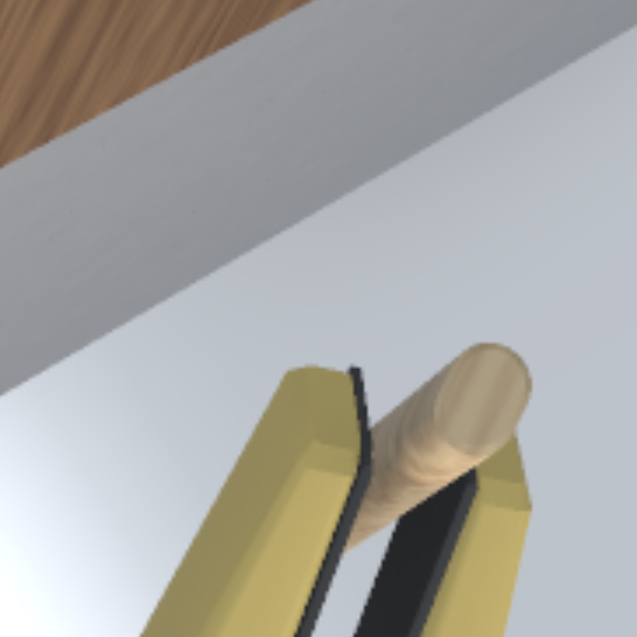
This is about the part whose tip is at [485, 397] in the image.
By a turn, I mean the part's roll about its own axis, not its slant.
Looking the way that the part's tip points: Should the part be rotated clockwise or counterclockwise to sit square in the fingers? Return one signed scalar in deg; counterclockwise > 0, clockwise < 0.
-17
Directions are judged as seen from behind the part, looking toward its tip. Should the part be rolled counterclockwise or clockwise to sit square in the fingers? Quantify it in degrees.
17 deg clockwise
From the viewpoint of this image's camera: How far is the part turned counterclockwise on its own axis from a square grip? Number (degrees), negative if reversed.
-17
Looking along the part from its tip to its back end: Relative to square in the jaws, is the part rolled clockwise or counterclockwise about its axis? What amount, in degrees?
17 deg clockwise
